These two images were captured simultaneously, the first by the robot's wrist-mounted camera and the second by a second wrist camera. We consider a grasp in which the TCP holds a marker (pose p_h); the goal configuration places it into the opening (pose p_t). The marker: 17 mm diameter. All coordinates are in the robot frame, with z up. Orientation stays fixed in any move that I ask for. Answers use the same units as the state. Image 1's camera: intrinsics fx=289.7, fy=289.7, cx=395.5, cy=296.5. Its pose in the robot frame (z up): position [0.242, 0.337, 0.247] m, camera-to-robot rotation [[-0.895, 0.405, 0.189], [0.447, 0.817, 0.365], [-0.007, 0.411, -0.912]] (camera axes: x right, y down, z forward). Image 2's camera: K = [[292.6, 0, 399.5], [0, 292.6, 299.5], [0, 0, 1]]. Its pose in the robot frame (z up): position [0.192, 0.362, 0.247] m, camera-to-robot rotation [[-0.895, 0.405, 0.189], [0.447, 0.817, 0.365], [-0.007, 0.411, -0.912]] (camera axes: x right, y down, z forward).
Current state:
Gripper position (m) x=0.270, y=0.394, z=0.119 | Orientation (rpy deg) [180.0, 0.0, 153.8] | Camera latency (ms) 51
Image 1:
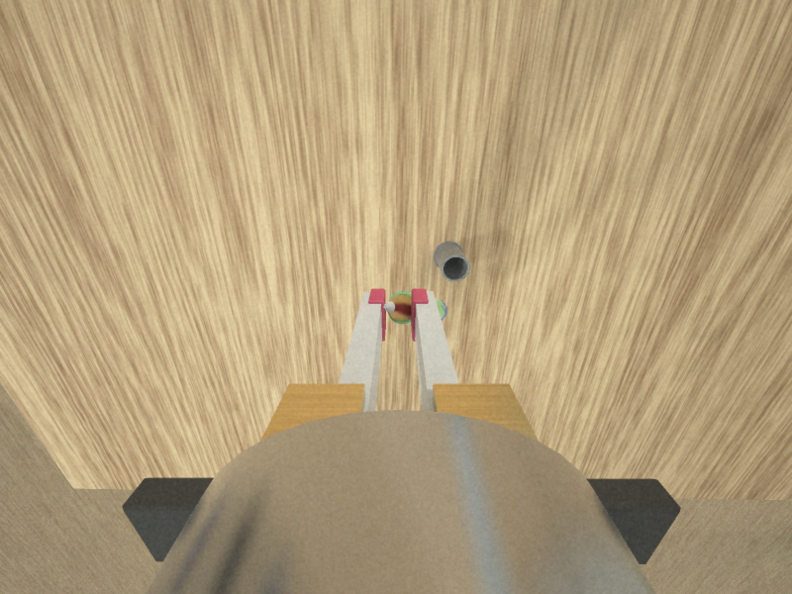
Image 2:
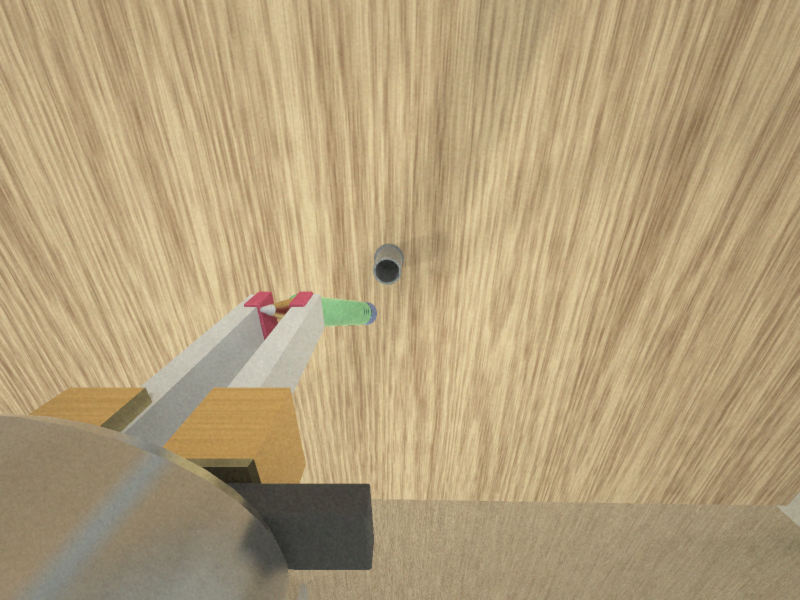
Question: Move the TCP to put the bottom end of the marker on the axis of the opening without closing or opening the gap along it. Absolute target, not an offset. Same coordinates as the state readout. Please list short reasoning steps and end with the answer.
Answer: Now at x=0.270, y=0.394, z=0.119
Move by x=-0.026, y=-0.018, z=0.000
x: 0.270 - 0.026 = 0.244
y: 0.394 - 0.018 = 0.376
z: 0.119 + 0.000 = 0.119
So: x=0.244, y=0.376, z=0.119
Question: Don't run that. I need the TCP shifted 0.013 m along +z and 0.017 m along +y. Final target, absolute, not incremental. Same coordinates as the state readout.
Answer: x=0.270, y=0.411, z=0.132
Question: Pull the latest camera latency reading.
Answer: 51 ms
